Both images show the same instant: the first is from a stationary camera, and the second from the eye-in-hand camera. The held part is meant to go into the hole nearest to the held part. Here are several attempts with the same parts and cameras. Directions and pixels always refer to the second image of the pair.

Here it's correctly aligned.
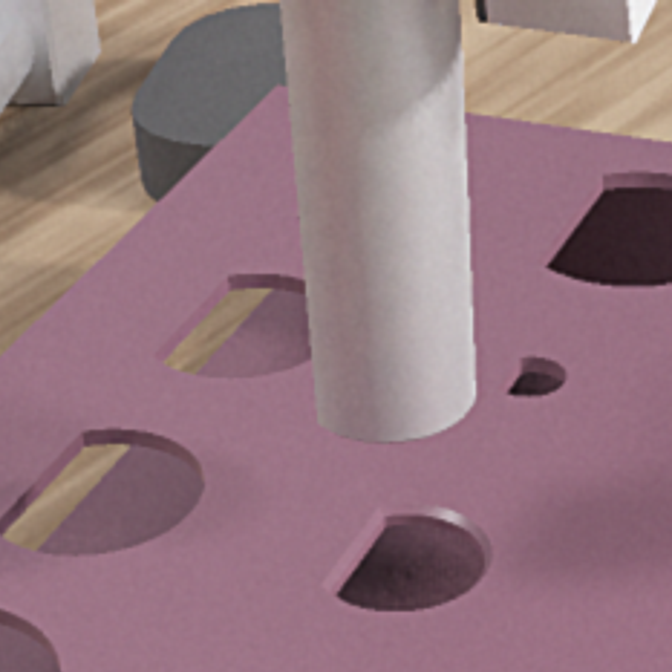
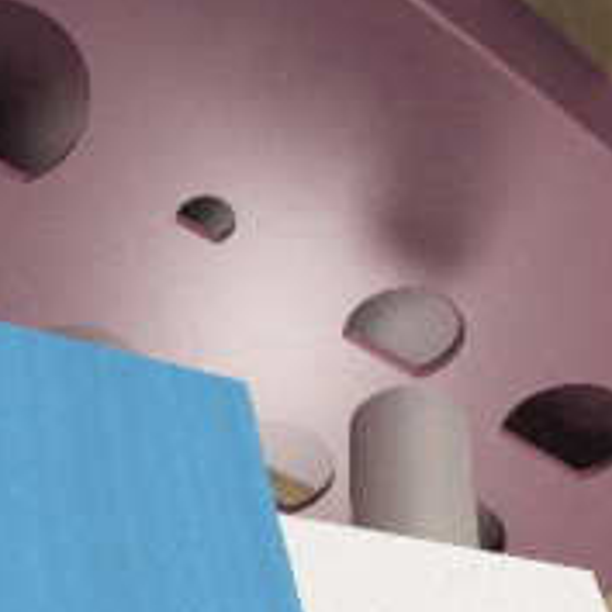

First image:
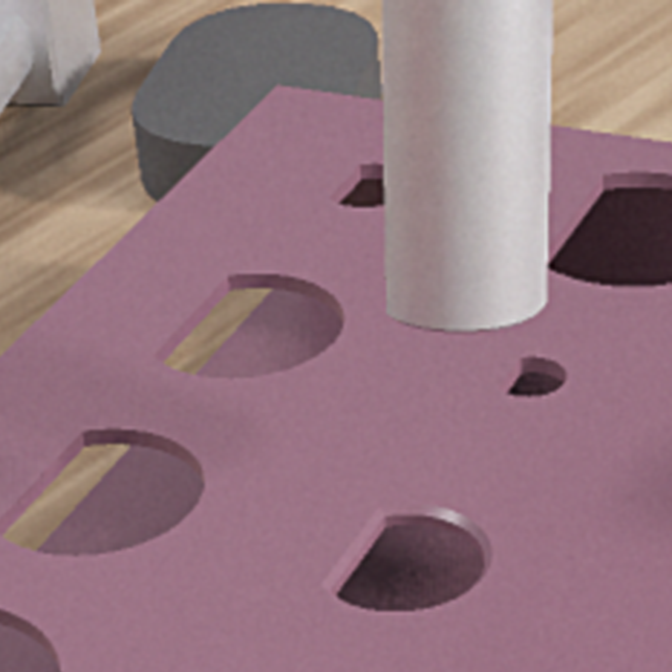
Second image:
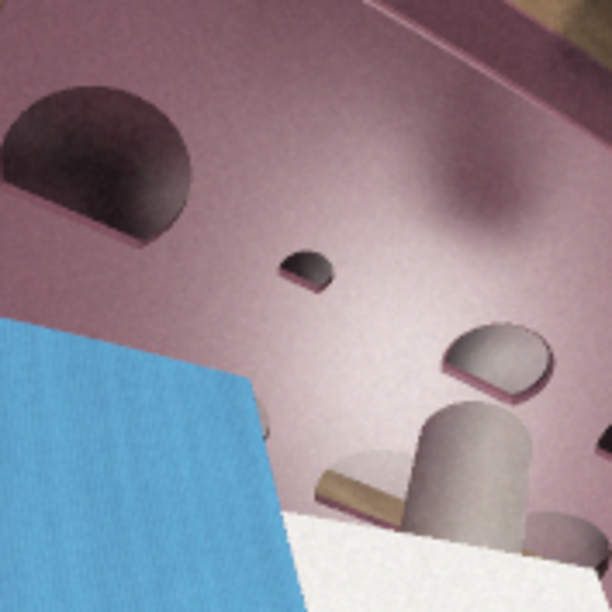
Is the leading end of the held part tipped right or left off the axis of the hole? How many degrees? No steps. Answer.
Right, 8°
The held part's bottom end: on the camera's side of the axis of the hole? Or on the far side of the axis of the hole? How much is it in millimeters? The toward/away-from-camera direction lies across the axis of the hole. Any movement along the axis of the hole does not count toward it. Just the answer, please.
Camera's side, 9 mm
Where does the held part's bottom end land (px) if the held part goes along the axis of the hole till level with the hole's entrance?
(471, 329)
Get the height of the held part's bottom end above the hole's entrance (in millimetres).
27 mm

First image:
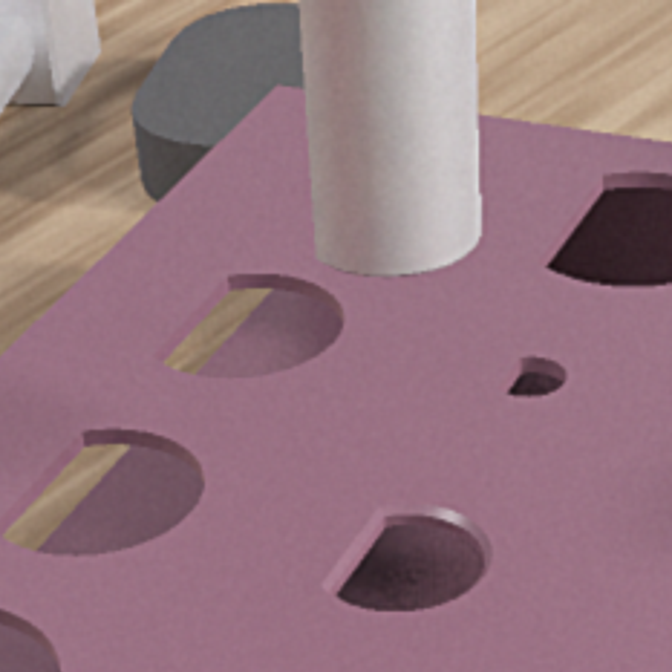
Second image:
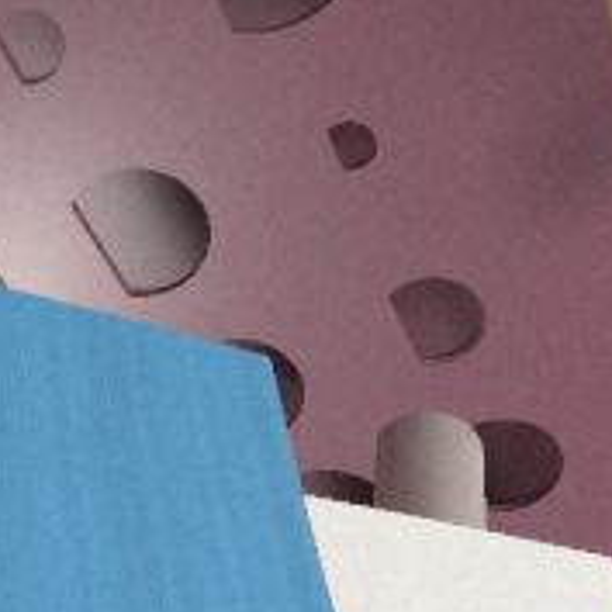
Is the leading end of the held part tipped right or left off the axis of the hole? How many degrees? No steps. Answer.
Right, 1°
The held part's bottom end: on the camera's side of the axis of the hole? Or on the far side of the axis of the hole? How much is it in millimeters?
Camera's side, 3 mm
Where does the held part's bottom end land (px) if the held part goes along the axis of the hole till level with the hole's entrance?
(425, 311)
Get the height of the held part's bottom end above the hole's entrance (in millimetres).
37 mm

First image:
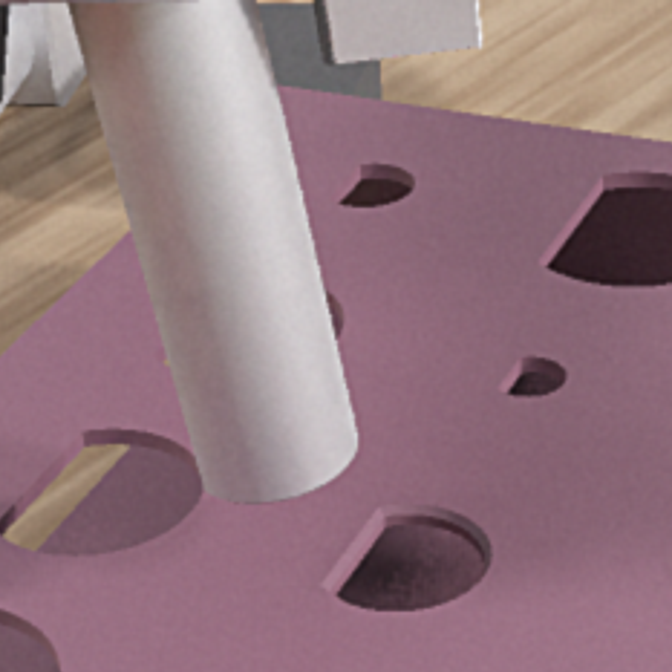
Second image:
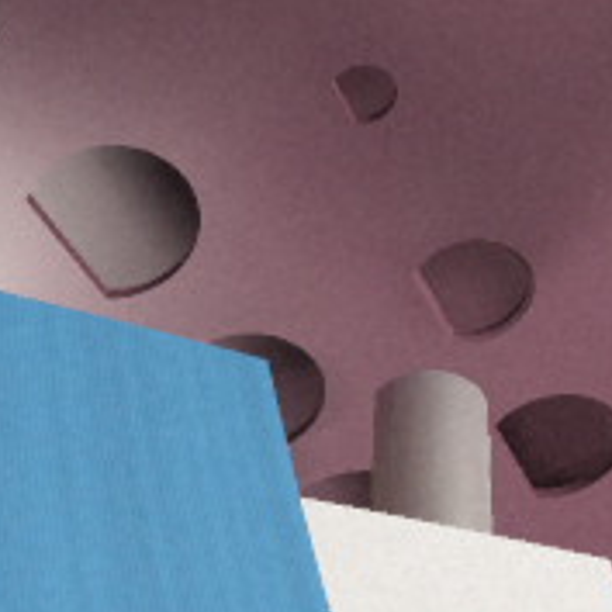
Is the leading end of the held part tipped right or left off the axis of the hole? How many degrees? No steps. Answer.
Right, 7°
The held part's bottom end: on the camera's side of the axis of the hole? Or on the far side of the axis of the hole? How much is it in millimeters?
Far side, 8 mm
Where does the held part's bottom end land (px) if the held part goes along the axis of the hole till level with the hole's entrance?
(418, 348)
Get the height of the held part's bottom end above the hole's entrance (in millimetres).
14 mm

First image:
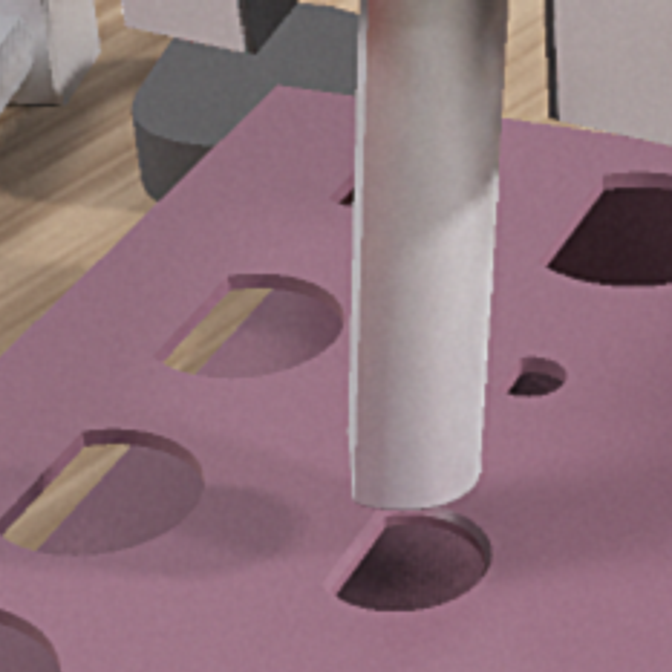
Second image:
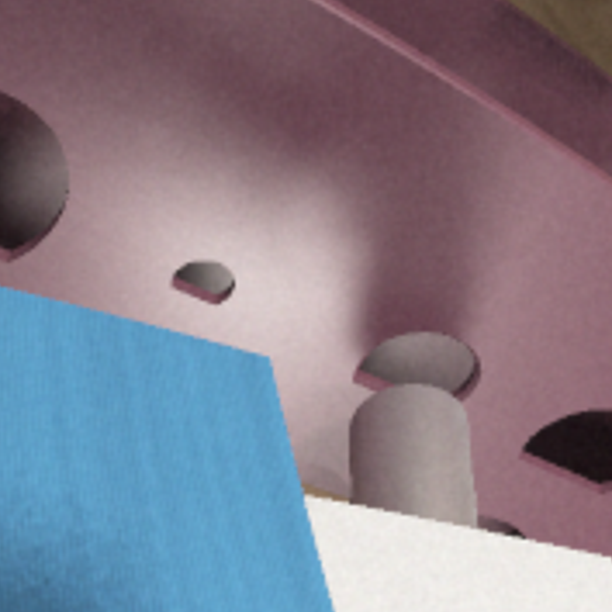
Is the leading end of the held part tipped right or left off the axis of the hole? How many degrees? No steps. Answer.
Right, 2°
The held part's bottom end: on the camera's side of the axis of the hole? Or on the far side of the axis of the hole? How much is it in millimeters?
Camera's side, 1 mm
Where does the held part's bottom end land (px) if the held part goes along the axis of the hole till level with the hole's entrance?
(403, 375)
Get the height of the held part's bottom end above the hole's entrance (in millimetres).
10 mm
